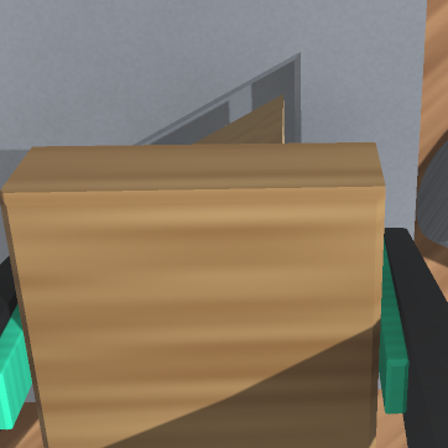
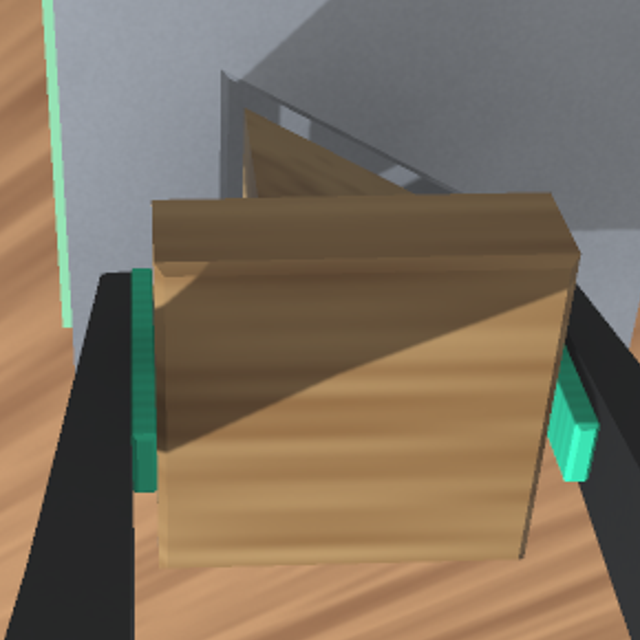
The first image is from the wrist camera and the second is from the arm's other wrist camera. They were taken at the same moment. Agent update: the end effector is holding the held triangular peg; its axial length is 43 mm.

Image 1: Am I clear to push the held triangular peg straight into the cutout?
Yes. It's lined up and straight, so guide it straight in.
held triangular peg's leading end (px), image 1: [232, 179]
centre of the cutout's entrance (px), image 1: [231, 168]
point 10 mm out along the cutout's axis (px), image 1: [226, 196]
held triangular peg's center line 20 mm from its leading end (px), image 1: [222, 244]
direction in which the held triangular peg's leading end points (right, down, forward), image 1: [-0.08, -0.39, 0.92]
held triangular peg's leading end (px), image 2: [310, 212]
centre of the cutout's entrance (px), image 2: [310, 210]
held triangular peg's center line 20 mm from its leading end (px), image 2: [328, 301]
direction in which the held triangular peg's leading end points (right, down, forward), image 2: [-0.03, -0.56, 0.83]
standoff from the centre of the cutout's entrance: 2.1 mm
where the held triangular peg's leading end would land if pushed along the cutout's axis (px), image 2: [308, 203]
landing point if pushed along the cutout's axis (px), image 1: [233, 173]
